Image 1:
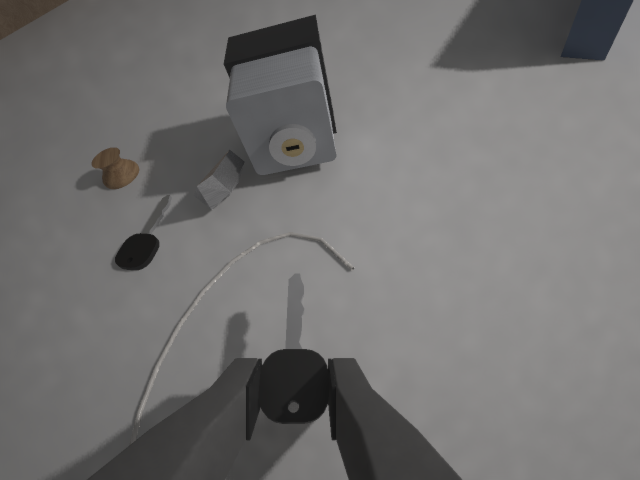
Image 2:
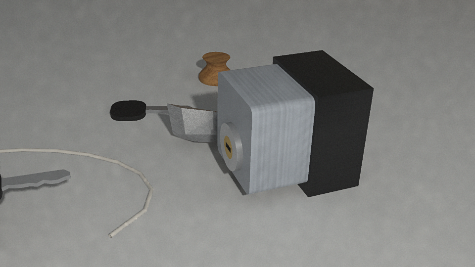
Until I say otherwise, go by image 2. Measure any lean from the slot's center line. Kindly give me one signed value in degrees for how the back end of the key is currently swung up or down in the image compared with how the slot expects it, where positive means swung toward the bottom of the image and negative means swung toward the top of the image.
-1.9°

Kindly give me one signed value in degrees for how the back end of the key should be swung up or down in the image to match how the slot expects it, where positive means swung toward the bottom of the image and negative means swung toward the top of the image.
+1.9°

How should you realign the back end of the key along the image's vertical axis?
Tilt it down

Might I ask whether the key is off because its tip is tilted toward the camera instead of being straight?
Yes

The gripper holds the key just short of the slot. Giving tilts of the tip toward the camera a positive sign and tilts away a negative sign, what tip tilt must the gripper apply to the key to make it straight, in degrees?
-3.0°

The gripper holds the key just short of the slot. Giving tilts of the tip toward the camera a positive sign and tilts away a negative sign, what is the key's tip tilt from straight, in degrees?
+3.0°
